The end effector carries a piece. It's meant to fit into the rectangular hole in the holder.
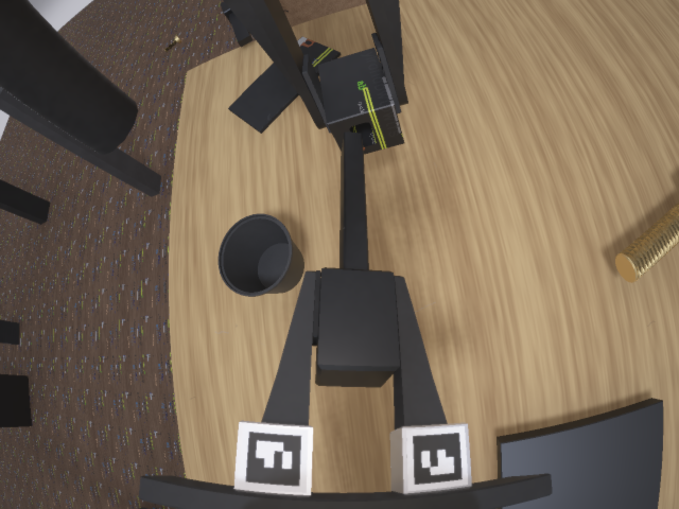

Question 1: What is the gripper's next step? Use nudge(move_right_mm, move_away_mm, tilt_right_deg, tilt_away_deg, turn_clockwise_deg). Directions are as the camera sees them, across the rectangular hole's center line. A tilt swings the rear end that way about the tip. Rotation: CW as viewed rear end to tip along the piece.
nudge(6.1, 9.8, 6, 12, -24)
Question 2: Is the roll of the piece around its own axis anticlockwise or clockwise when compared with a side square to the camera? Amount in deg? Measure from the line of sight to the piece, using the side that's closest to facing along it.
7.5 degrees clockwise
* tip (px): (351,146)
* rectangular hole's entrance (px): (363,135)
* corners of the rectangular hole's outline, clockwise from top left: (348,127), (369,121), (377,143), (358,148)
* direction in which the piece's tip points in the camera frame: [0.01, -0.82, 0.57]
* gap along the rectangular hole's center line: 13 mm
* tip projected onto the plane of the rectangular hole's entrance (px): (346,123)
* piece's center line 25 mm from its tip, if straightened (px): (360,196)
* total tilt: 12.9 degrees
